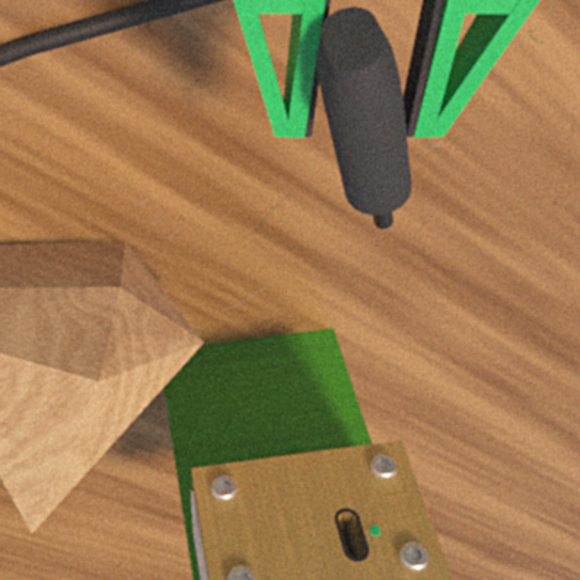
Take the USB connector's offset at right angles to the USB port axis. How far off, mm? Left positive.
3.6 mm
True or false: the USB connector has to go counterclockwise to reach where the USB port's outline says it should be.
True.
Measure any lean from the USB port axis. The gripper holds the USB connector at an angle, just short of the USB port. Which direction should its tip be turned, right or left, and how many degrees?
Left, 8 degrees
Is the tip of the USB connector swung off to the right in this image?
Yes.
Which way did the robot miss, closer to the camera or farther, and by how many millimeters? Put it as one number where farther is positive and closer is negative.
+4.7 mm
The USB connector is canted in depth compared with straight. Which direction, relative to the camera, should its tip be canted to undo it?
Toward the camera
